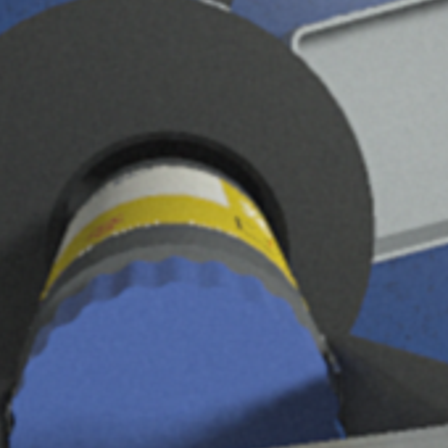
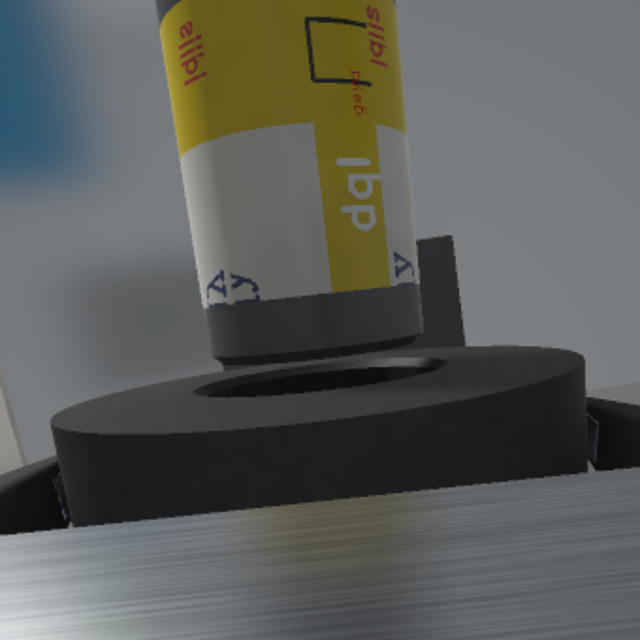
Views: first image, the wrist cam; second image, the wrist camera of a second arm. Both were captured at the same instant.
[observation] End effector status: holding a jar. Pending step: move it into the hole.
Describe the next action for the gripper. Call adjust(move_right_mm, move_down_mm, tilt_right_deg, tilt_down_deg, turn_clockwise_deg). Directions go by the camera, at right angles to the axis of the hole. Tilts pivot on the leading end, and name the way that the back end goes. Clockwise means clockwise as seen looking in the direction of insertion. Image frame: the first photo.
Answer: adjust(0.0, -0.1, 0, 0, 0)

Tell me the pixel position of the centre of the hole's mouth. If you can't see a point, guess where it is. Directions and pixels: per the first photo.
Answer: (168, 257)

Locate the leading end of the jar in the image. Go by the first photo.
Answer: (168, 264)

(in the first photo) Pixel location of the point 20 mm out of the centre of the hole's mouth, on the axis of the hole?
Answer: (169, 282)

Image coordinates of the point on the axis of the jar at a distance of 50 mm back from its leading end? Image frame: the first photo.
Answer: (172, 341)

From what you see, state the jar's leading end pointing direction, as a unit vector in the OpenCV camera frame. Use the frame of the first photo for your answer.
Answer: [-0.05, -0.41, 0.91]

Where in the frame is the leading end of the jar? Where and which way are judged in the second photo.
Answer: (318, 351)

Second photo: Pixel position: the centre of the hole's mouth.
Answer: (321, 374)

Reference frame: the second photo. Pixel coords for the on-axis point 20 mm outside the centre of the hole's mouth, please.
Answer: (309, 278)

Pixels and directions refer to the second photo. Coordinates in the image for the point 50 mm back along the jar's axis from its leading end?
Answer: (288, 95)

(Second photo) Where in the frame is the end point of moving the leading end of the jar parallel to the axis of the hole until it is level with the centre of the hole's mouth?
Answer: (321, 374)

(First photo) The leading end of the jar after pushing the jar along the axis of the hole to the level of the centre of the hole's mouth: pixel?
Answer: (168, 258)
